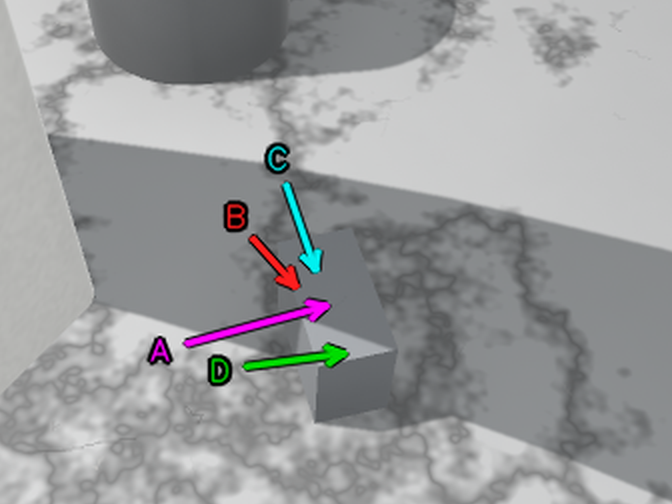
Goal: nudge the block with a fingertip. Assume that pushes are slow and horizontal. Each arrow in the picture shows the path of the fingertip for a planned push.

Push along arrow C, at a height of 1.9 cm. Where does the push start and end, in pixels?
From [286, 185] to [315, 269]

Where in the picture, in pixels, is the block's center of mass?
[333, 326]

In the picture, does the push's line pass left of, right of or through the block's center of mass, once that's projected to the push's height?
Through it

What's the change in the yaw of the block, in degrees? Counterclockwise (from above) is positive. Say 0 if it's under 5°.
0
